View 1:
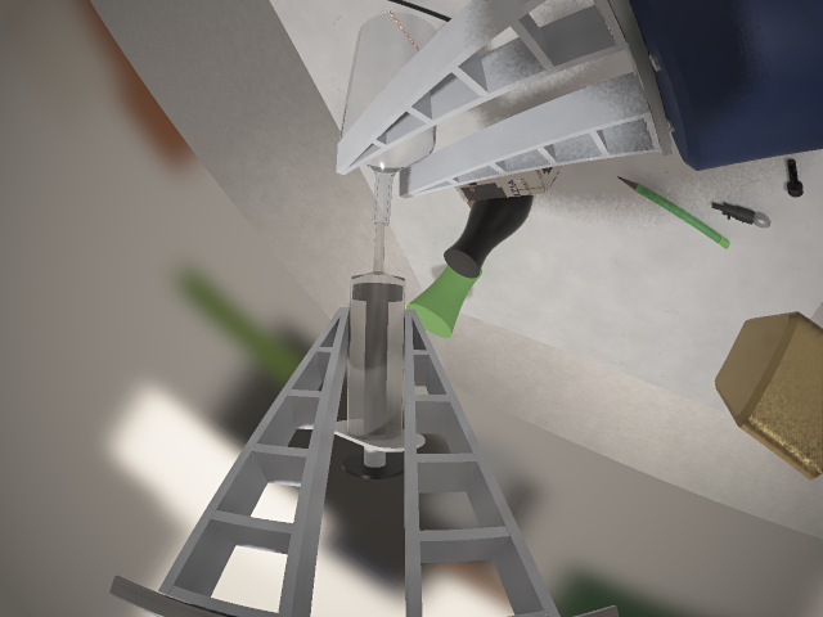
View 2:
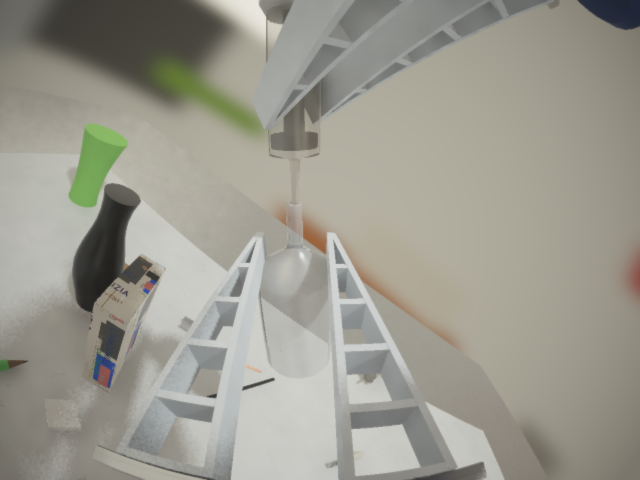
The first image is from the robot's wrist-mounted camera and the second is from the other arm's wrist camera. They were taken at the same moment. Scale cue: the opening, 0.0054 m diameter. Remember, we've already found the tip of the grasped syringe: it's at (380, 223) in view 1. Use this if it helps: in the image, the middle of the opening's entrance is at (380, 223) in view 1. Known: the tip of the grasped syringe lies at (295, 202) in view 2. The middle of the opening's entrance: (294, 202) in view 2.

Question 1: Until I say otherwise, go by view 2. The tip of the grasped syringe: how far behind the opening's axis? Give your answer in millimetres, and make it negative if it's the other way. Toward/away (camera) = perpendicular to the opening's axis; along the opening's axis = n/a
-1.1
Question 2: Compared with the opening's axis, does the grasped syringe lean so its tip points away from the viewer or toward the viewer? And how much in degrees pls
2 degrees away
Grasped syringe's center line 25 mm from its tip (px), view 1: (378, 280)
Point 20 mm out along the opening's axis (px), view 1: (377, 267)
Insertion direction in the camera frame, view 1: [0.06, -1.00, 0.05]
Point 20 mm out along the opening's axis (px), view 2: (293, 162)
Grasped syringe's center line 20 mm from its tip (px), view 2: (294, 162)
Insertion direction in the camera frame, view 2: [-0.02, 0.89, 0.46]
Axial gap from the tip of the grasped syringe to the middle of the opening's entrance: 0.5 mm
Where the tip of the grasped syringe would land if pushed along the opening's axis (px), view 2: (295, 203)
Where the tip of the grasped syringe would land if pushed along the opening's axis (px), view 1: (380, 222)
